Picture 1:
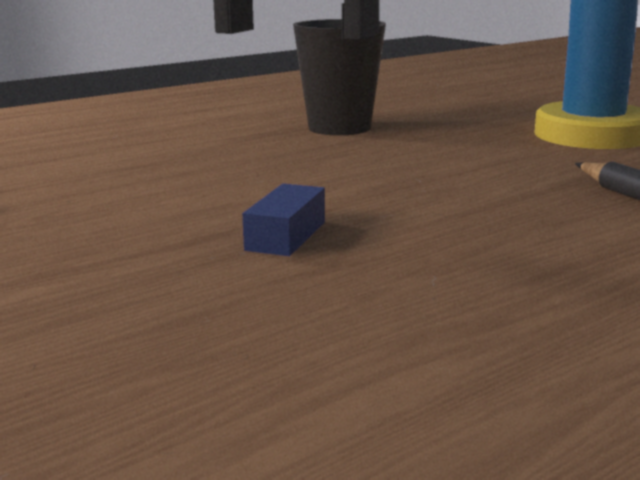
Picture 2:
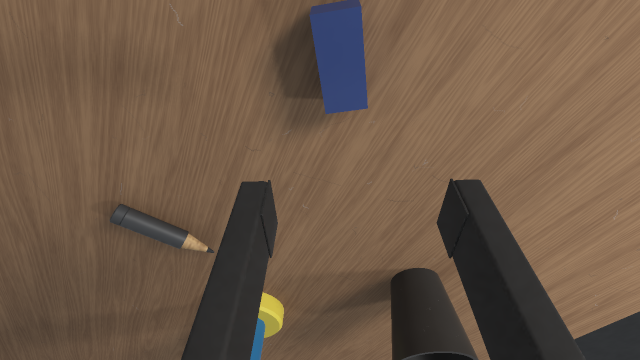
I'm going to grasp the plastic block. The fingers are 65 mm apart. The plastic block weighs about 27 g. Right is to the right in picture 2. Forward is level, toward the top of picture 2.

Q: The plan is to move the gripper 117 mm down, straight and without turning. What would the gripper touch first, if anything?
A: The table
